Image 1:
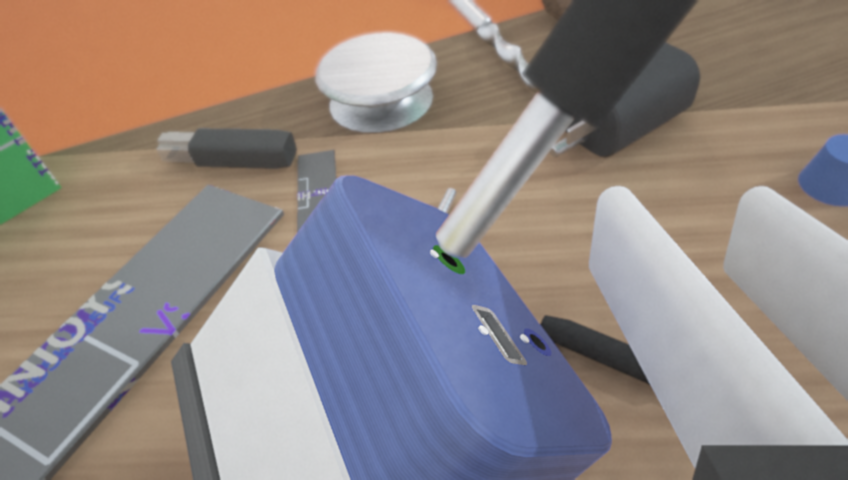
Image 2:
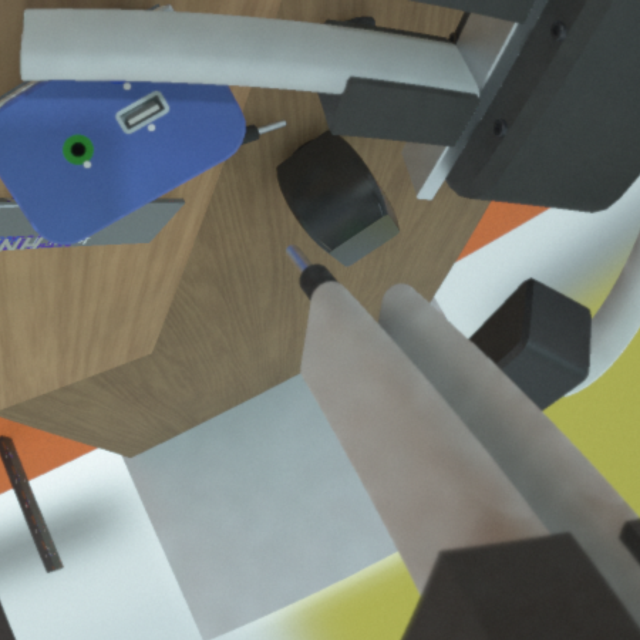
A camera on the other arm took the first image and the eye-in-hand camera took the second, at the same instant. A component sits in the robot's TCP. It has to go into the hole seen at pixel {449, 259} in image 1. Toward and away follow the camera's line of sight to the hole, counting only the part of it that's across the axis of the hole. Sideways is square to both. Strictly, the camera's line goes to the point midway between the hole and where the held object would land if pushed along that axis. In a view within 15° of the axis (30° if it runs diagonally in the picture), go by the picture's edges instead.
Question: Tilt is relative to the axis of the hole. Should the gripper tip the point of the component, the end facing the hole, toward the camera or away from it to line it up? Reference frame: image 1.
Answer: Toward the camera
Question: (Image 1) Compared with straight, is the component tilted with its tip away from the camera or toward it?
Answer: It's tilted with its tip away from the camera.
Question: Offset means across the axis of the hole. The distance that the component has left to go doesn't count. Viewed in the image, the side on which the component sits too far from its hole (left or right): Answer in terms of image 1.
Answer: Left
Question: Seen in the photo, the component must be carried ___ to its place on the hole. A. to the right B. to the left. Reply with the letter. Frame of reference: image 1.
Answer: A
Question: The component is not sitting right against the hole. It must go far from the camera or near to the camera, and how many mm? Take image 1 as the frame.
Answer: Far from the camera, by 61.9 mm.
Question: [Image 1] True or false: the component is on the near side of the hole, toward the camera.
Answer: True
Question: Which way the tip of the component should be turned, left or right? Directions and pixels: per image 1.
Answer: It should be turned to the left.
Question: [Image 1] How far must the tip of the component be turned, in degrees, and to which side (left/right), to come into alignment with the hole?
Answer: 4 degrees, left
